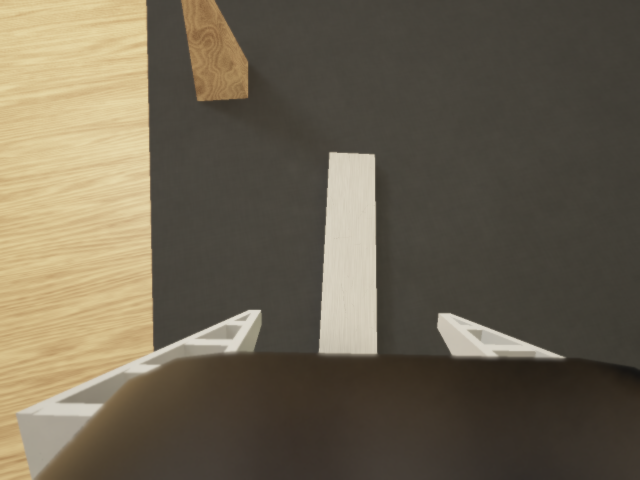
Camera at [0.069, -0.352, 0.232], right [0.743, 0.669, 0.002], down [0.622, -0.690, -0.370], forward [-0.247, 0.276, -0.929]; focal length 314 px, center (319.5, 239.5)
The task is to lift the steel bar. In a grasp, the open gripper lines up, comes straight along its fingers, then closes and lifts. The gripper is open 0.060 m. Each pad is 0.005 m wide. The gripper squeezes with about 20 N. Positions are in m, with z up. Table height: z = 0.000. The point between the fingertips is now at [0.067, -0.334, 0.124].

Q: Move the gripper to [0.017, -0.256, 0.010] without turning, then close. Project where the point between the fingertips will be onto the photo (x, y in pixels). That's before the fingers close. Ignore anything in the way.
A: [351, 220]

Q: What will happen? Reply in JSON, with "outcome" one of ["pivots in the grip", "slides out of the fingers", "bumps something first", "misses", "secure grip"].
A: {"outcome": "secure grip"}

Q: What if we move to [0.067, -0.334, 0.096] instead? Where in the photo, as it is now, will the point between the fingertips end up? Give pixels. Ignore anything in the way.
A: [343, 327]

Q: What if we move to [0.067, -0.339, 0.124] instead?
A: [339, 331]
